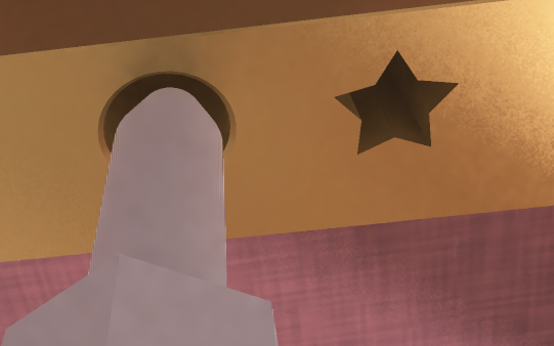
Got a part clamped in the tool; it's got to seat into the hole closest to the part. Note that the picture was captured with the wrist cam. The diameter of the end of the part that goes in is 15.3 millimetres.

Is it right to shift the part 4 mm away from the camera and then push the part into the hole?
Not yet. Tilt the part's back end 4° right and 2° away from the camera, pivoting on its tip. Then make that move, and slide it straight in.

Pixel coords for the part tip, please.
(170, 115)

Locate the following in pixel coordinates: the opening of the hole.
(167, 132)

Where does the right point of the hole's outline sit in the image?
(230, 129)

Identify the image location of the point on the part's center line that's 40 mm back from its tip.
(156, 294)

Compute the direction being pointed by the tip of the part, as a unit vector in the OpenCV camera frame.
[0.06, -0.49, 0.87]

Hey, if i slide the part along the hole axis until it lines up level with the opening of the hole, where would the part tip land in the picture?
(170, 109)

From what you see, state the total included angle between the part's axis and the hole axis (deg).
4°
